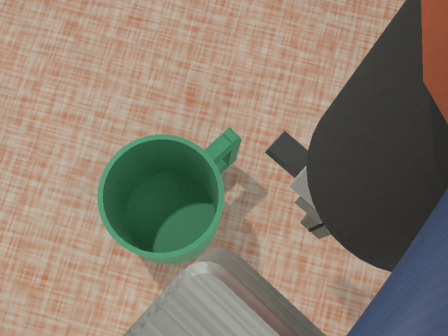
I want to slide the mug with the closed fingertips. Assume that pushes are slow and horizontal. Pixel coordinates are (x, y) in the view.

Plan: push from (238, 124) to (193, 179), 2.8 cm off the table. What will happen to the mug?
It slides along with almost no turn.
